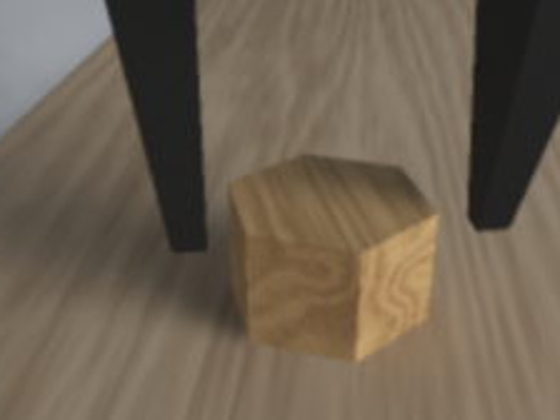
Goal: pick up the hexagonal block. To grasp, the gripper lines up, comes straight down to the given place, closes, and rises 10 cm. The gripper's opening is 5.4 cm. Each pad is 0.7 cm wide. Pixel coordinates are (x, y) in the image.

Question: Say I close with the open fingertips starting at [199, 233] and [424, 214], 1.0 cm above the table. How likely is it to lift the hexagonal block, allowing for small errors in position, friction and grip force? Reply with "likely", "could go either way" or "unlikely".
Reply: could go either way
